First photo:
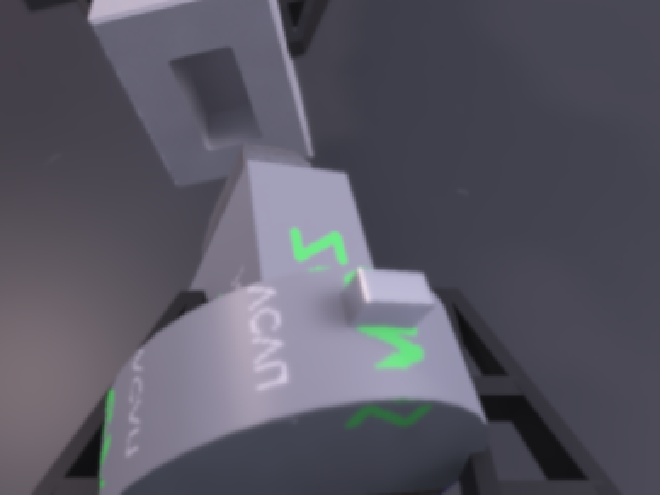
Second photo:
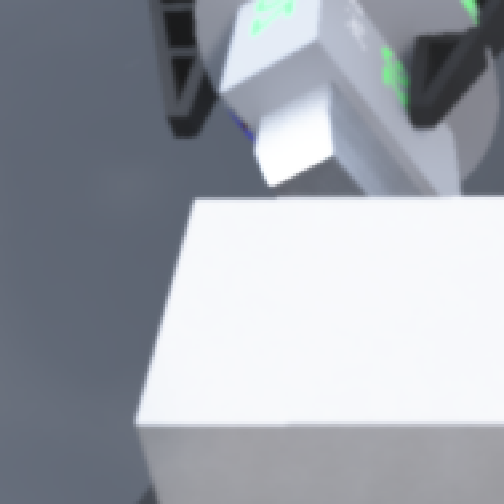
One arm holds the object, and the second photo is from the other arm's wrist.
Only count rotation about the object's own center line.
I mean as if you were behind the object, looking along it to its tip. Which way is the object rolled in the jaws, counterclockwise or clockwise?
clockwise

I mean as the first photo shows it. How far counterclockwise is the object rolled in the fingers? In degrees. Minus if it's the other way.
-23
